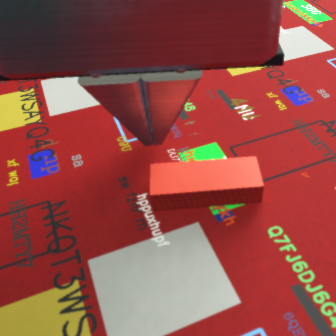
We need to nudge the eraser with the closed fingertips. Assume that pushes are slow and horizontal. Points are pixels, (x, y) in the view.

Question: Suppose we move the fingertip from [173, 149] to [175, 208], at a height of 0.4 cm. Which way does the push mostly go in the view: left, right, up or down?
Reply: down

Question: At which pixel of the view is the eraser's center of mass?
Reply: [205, 183]

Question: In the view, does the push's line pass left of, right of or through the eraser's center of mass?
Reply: Left of it

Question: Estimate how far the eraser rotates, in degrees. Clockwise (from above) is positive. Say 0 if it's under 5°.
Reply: -56
